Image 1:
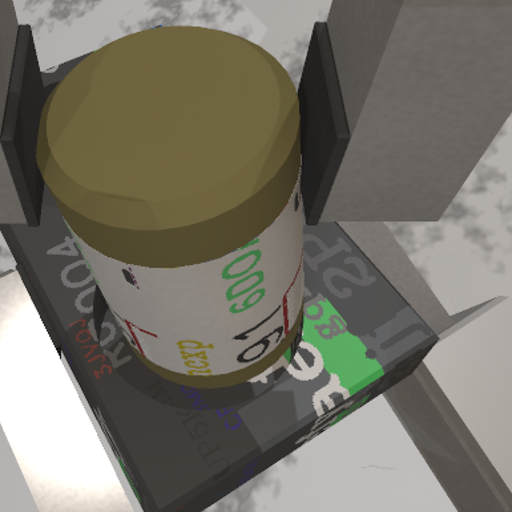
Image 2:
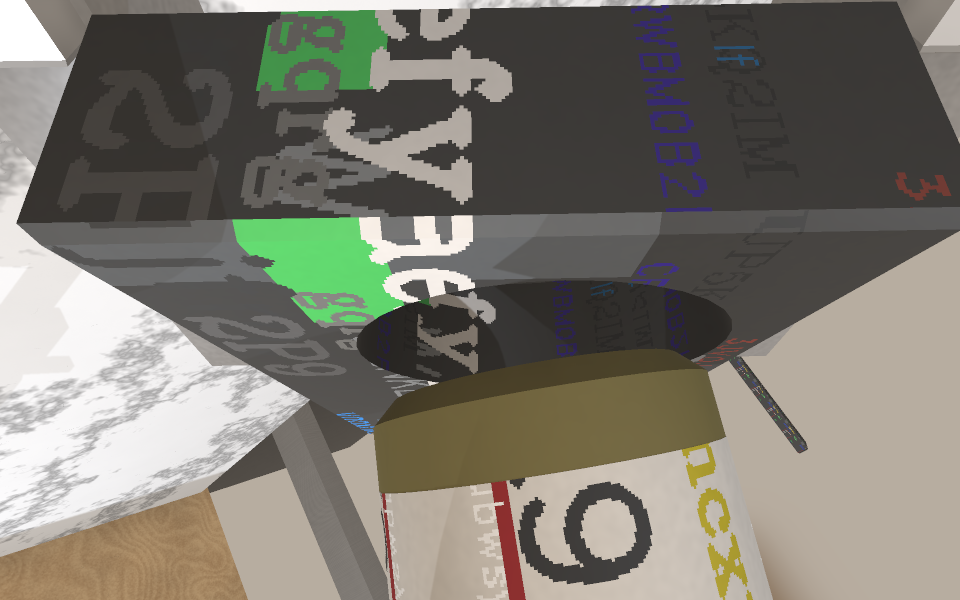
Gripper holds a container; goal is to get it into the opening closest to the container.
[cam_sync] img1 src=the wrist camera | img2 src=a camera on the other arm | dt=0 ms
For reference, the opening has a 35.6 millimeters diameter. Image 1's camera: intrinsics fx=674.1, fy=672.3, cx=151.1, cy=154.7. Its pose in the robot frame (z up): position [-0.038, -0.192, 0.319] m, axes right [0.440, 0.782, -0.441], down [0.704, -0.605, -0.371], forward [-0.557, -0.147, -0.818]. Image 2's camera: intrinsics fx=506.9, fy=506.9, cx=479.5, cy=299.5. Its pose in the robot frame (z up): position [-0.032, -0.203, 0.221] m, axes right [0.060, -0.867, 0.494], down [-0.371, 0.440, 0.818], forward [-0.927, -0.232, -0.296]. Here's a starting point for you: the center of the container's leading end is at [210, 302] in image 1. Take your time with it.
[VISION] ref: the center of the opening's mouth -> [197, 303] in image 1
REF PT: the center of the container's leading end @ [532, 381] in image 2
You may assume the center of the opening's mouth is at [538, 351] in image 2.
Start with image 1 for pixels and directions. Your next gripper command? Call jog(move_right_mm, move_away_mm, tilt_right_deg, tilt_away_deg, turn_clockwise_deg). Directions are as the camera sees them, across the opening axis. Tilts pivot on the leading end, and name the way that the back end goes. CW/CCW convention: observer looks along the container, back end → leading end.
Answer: jog(-2.1, 1.2, 10, 1, 0)
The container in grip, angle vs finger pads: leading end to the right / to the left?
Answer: Right
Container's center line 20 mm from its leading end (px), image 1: [194, 238]
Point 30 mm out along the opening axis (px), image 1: [206, 204]
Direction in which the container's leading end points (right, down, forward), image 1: [0.18, 0.62, 0.76]
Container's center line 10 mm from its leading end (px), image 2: [554, 494]
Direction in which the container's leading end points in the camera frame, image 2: [-0.16, -0.95, 0.27]
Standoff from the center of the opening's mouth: 4 mm
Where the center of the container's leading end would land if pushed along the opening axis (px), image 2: [530, 345]
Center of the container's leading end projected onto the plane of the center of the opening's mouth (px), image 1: [209, 311]
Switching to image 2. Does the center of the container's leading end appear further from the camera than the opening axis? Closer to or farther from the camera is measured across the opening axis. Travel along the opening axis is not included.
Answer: No
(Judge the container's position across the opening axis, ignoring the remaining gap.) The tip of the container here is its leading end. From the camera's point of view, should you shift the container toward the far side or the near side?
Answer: The far side
